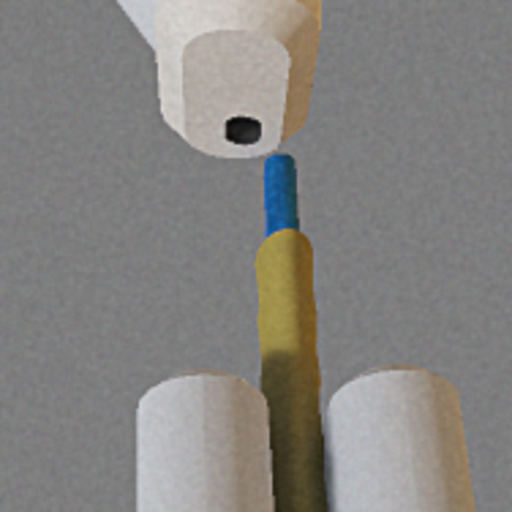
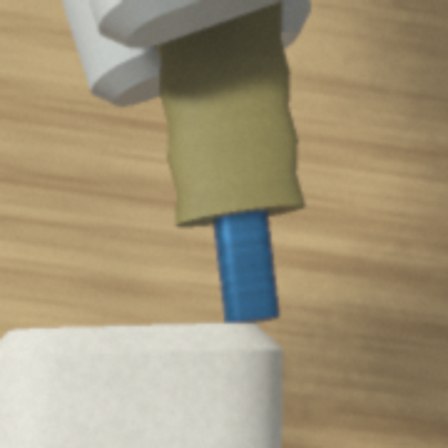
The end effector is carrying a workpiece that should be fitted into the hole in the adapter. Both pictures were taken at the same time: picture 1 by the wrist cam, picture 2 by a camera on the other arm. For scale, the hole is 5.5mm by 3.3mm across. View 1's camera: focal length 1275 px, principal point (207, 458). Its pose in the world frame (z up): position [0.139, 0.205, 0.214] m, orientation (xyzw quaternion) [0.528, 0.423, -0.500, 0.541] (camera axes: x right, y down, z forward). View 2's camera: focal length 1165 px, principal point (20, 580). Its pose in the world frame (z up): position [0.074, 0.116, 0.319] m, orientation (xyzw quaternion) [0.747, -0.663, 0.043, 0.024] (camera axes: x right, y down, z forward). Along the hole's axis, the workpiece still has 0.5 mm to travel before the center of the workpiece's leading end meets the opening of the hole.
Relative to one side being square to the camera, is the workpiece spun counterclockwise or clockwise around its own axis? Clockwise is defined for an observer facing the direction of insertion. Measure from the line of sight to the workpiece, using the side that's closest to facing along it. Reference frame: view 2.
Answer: counterclockwise
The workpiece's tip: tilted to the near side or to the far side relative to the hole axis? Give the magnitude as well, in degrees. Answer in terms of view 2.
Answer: near side, 4°
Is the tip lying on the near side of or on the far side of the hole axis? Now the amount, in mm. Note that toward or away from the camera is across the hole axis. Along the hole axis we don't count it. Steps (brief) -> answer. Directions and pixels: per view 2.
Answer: View 2: tip at (252, 321), hole at (192, 326)
View 1: tip at (279, 167), hole at (242, 131)
Let g be the gap along the axis, d the offset away from view 2's camera, and s the offset to the right in view 2
s ≈ 5.4 mm
In view 2 it looks 0.3 mm out along the axis: 1.0 g - 0.04 d = 0.3
In view 1 it looks 3.6 mm across the axis (right is positive): 0.99 d - 0.15 s = 3.6
Solving: g = 0.5 mm, d = 4.5 mm
Answer: far side, 4.5 mm
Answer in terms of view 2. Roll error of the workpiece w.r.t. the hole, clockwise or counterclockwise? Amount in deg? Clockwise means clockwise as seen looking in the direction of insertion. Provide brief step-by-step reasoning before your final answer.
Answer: Across its tip, its midline runs from (225, 325) to (279, 318)
Matched to the hole, that would run from (225, 325) to (279, 318)
So it's rolled about 0°
Answer: 0°
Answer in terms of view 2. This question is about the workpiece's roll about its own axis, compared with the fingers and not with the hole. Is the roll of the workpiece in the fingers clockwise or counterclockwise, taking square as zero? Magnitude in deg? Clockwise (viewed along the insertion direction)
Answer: 0°
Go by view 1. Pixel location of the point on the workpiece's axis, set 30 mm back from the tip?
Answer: (294, 473)
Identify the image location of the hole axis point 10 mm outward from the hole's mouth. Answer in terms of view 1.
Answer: (236, 236)
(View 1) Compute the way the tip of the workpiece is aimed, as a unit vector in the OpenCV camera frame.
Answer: [-0.03, -0.95, 0.32]
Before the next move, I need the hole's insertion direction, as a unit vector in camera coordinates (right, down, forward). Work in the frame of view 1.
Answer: [0.06, -0.98, 0.21]
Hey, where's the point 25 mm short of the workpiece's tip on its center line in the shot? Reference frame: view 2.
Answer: (220, 47)
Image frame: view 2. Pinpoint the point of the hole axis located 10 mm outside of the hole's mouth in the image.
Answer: (192, 211)
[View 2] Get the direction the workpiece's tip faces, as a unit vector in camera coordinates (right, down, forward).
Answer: [0.13, 0.99, 0.08]
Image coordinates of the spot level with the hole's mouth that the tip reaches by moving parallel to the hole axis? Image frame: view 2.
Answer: (252, 326)
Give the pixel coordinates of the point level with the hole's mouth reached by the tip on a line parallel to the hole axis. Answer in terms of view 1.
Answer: (279, 163)
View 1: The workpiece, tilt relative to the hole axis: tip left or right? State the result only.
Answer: left
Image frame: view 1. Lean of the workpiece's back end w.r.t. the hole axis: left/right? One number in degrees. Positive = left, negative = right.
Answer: -5
